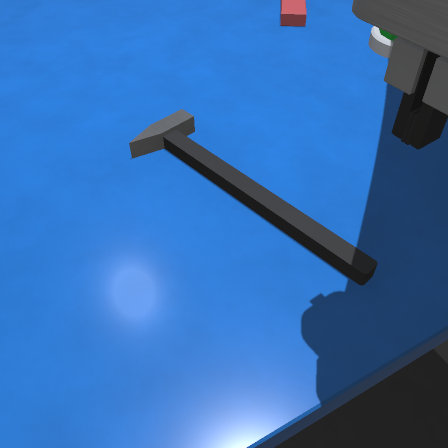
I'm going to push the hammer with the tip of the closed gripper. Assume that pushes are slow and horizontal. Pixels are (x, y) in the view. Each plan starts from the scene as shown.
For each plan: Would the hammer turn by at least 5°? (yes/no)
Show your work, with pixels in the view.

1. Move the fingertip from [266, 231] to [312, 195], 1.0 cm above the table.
Center of mass: [180, 142]
Looking along the push, its line passes 15.0 cm right of the center of mass.
Pushing on the right turns it counterclockwise.
Answer: yes

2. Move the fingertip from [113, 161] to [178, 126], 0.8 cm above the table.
Center of mass: [180, 142]
Looking along the push, its line passes 2.5 cm left of the center of mass.
Pushing on the left turns it clockwise.
Answer: yes

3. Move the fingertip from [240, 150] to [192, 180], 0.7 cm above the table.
Center of mass: [180, 142]
Looking along the push, its line passes 5.2 cm left of the center of mass.
Pushing on the left turns it clockwise.
Answer: yes

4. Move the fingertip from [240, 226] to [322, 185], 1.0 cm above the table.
Center of mass: [180, 142]
Looking along the push, its line passes 13.6 cm right of the center of mass.
Pushing on the right turns it counterclockwise.
Answer: yes

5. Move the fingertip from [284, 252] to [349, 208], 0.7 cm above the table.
Center of mass: [180, 142]
Looking along the push, its line passes 17.7 cm right of the center of mass.
Pushing on the right turns it counterclockwise.
Answer: yes

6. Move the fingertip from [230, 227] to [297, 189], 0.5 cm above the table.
Center of mass: [180, 142]
Looking along the push, its line passes 12.6 cm right of the center of mass.
Pushing on the right turns it counterclockwise.
Answer: yes
